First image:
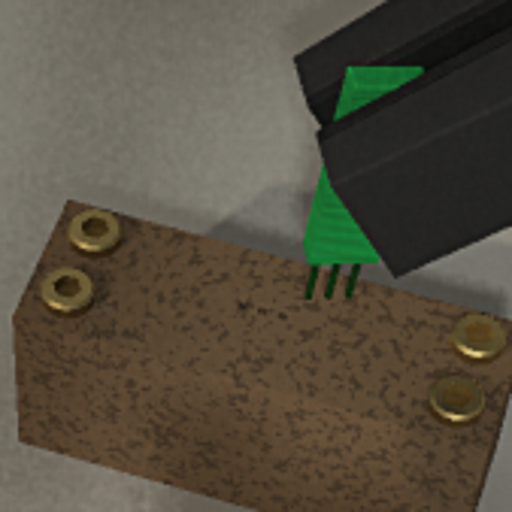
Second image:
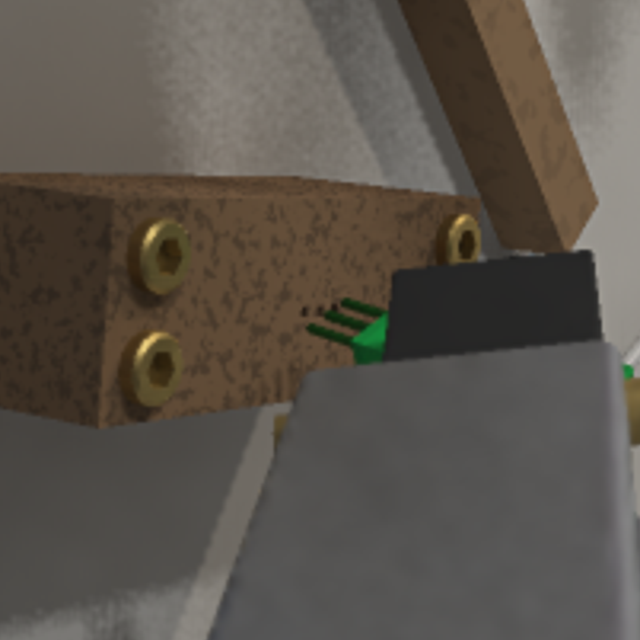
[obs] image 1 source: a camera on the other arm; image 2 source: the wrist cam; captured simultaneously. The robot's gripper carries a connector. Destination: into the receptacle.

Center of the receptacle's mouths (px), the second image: (320, 311)
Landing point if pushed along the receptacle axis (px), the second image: (272, 306)
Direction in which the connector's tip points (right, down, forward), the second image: [-0.79, -0.23, 0.57]

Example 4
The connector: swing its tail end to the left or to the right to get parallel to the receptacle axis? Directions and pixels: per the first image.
Left

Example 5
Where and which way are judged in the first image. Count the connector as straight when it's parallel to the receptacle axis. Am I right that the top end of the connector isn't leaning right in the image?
No
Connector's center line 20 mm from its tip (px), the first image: (363, 170)
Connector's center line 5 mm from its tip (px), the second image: (365, 327)
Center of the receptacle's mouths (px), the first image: (263, 309)

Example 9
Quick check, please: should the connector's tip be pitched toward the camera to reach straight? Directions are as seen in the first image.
No
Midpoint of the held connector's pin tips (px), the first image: (327, 297)
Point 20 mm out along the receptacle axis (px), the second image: (486, 337)
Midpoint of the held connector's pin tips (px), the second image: (326, 314)

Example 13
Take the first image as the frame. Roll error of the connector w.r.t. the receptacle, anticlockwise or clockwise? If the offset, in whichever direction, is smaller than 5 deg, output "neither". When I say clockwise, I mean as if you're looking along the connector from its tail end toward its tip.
Anticlockwise

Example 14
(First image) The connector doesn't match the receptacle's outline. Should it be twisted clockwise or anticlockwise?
clockwise

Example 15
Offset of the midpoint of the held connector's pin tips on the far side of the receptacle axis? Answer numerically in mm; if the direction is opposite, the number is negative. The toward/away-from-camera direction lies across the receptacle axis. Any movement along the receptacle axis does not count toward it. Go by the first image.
-2
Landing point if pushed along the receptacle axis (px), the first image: (322, 332)
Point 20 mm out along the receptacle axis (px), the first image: (275, 196)
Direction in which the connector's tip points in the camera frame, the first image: [-0.13, 0.54, 0.83]
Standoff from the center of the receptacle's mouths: 7 mm

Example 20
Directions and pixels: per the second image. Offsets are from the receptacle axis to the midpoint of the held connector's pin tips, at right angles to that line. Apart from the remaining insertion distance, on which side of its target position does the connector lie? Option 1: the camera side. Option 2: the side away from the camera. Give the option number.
1
